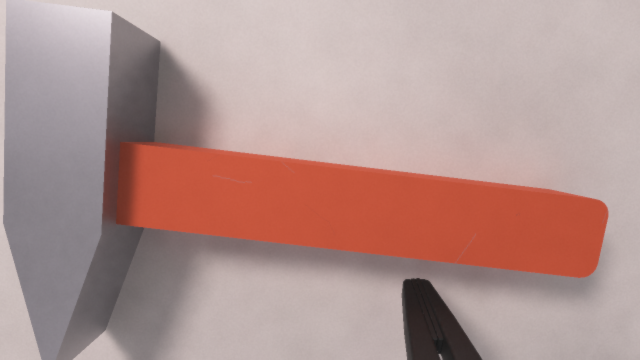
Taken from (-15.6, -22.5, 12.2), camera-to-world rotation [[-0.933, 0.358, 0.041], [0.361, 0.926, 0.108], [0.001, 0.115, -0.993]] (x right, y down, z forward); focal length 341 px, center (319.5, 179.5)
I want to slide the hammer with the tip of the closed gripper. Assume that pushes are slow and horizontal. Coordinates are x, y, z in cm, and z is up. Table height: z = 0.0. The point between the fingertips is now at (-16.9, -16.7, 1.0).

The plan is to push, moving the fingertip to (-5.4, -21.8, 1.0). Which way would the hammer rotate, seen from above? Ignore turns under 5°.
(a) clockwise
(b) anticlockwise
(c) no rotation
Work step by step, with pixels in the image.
The push goes from (414, 284) to (46, 269).
In the image, it goes mostly left.
The center of mass is at (111, 167). Projected to the push's height, it's at (117, 167).
The push's line passes below the center of mass.
Pushing left, below the center of mass, turns it clockwise.
Answer: a
